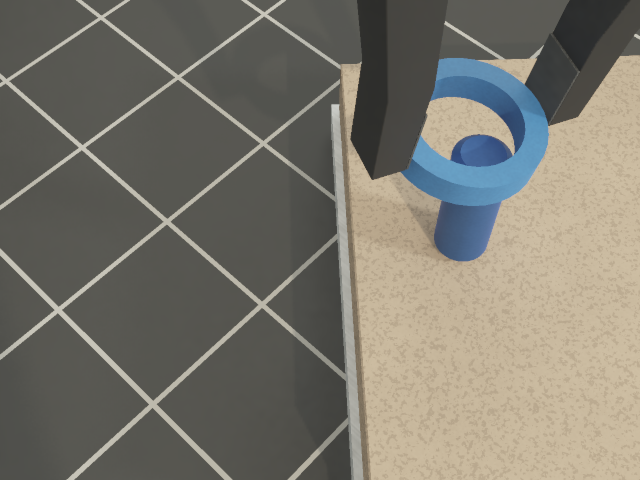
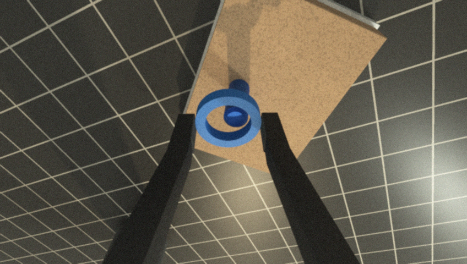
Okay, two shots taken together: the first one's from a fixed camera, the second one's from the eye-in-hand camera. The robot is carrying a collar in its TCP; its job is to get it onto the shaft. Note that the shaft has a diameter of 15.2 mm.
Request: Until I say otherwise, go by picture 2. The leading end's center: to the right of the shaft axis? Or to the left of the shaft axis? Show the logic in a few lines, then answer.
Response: Leading end at (228, 115), shaft at (235, 119)
Gap along the axis ≈ 2.4 mm
Pushed straight on, it lands at (228, 113)
Its miss has a component of 7.8 px to the left
Scale that way ≈ 1.65 px/mm
Offset = 7.8 / 1.65 = 4.7 mm
Final answer: Left

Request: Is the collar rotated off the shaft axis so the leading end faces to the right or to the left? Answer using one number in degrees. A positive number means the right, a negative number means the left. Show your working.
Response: Leading end at (228, 115)
10 mm back along its center line: (228, 126)
If it were straight, that would be at (226, 125)
The difference has a component of 1.8 px to the right
At about 1.77 px/mm, that's 1.8 / 1.77 = 1.0 mm
Its tail end leans asin(1.0 / 10) = 6° that way, so its leading end points to the left
Final answer: -6

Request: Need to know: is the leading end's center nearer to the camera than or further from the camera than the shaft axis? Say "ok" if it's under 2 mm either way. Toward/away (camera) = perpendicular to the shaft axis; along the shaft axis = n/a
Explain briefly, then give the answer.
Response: Picture 2: leading end at (228, 115), shaft at (235, 119)
Picture 1: leading end at (461, 140), shaft at (483, 153)
Let g be the gap along the axis, d the offset away from picture 2's camera, and s the offset to the right in picture 2
s ≈ -4.7 mm
In picture 2 it looks -1.9 mm out along the axis: 0.57 g + 0.82 d + 0.02 s = -1.9
In picture 1 it looks 1.8 mm out along the axis: 0.62 g - 0.64 d + 0.45 s = 1.8
Solving: g = 2.4 mm, d = -3.8 mm
Final answer: Nearer

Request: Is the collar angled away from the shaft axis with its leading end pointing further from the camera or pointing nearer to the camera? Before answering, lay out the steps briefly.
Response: If it were straight, the collar would be seen about 34° from end-on
It's seen about 38° from end-on
Its tail end leans 38 - 34 = 4° further from the camera, so its leading end points nearer to the camera
Final answer: Nearer
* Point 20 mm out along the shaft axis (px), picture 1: (498, 99)
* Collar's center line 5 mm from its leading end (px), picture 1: (466, 127)
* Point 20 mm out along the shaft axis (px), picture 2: (233, 140)
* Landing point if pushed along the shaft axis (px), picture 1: (459, 146)

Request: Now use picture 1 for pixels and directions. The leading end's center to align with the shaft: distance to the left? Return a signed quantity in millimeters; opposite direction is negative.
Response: -6.0

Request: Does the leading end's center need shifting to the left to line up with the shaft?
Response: No
